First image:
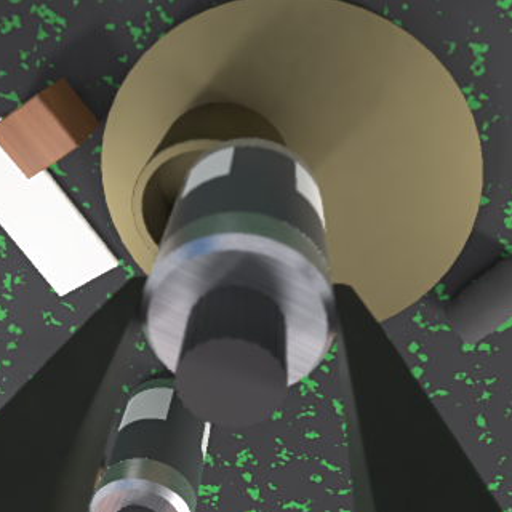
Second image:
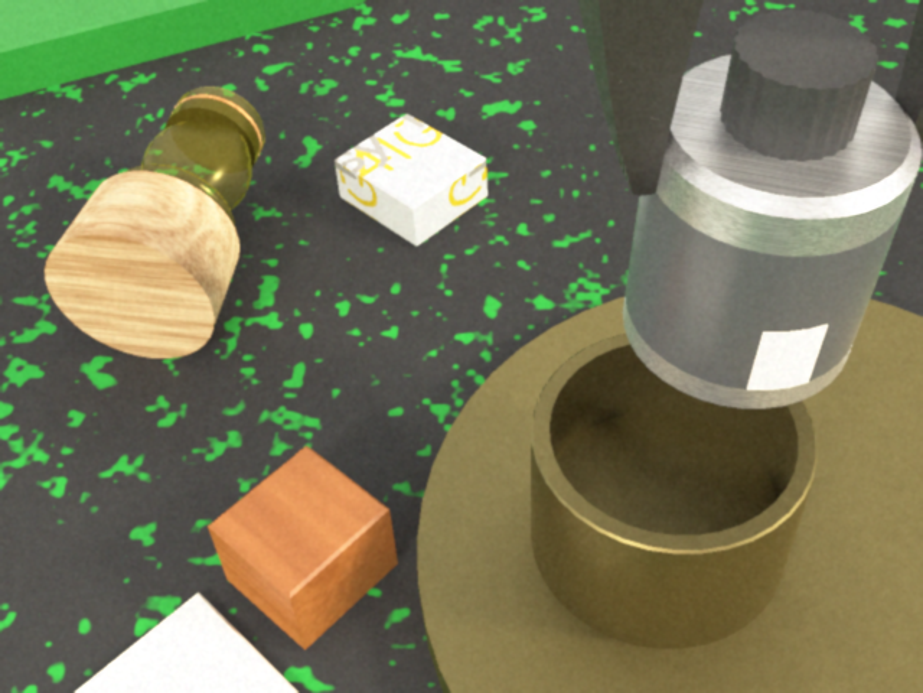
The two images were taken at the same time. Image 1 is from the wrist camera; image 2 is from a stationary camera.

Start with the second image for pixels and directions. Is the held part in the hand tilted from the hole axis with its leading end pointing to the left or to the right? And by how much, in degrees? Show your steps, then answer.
Leading end at [733, 329]
50 mm back along its center line: [795, 88]
If it were straight, that would be at [780, 87]
The difference has a component of 14.9 px to the right
At about 7.26 px/mm, that's 14.9 / 7.26 = 2.1 mm
Its rear end leans asin(2.1 / 50) = 2° that way, so its leading end points to the left
So: Left, 2°
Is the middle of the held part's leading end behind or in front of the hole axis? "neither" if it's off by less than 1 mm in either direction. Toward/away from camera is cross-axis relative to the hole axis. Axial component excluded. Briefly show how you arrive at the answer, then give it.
The second image: leading end at [733, 329], hole at [672, 431]
The first image: leading end at [251, 198], hole at [208, 212]
Let g be the gap along the axis, d the offset away from the second image's camera, and s the offset to the right in the second image
s ≈ 7.2 mm
In the second image it looks 19.2 mm out along the axis: 0.63 g + 0.78 d - 0.02 s = 19.2
In the first image it looks -7.1 mm out along the axis: 0.57 g - 0.81 d + 0.15 s = -7.1
Solving: g = 9.7 mm, d = 16.9 mm
So: Behind
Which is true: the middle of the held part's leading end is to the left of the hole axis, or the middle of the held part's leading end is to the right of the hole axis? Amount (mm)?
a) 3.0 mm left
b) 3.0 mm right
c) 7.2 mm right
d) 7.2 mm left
c
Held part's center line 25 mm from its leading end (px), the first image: [244, 258]
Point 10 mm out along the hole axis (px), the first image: [202, 232]
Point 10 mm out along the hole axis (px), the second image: [678, 393]
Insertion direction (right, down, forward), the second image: [0.04, 0.67, 0.74]
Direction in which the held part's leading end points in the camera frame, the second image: [0.00, 0.67, 0.74]
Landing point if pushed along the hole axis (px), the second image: [726, 366]
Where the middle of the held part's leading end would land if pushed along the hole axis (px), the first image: [254, 180]
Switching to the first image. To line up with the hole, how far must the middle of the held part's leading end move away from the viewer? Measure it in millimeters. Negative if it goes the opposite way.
14.7
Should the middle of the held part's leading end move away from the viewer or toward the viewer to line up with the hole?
Away
